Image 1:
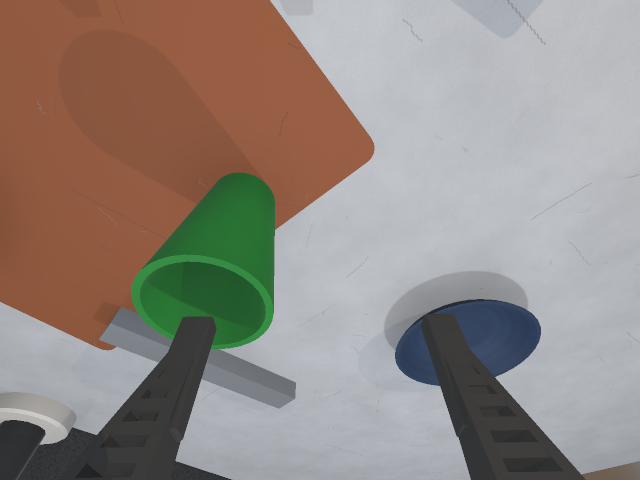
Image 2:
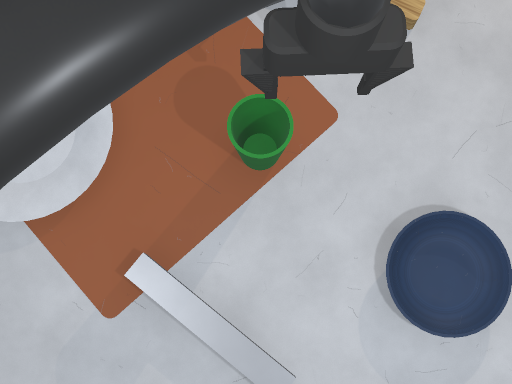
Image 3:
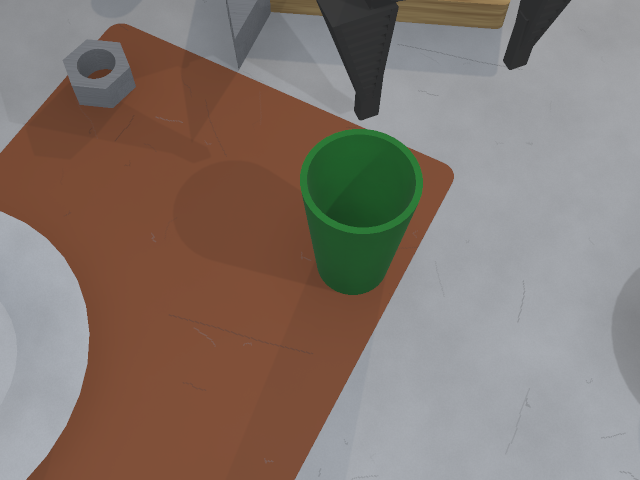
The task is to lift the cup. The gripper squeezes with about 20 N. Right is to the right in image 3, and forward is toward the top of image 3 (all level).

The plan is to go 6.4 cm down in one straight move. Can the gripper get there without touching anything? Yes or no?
No
